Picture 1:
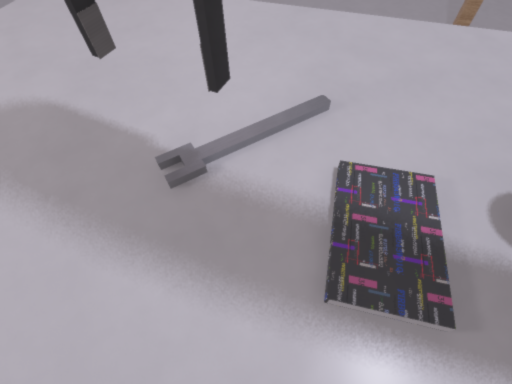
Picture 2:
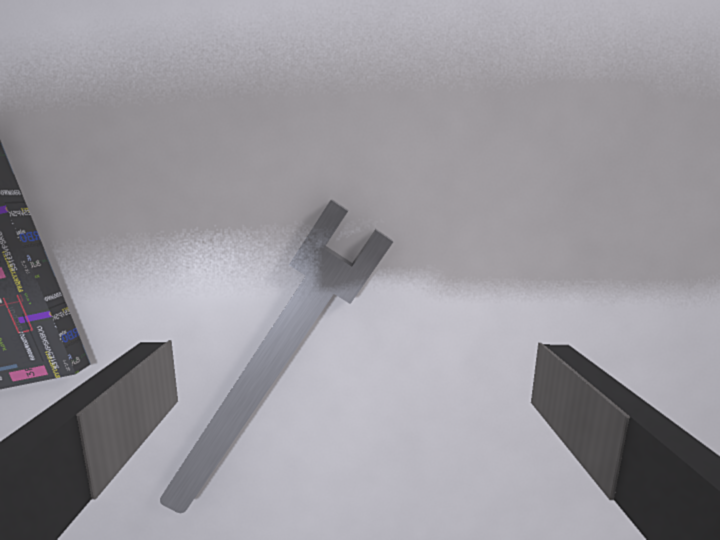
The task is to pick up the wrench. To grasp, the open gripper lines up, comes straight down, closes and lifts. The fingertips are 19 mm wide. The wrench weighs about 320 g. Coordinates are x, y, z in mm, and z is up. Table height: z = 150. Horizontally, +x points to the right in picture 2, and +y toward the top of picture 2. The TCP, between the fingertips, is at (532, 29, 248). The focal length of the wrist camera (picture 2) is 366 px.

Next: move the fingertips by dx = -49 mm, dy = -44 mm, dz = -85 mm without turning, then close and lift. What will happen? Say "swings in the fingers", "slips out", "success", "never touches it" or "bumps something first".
never touches it

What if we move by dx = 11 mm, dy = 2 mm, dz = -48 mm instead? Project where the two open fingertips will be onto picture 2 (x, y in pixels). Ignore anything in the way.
(258, 310) and (507, 312)

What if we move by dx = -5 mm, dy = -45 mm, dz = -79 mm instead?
(247, 376) and (444, 377)

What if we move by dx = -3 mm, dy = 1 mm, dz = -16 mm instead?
(187, 343) and (501, 345)

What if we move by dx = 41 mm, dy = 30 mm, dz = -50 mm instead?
(329, 242) and (583, 245)
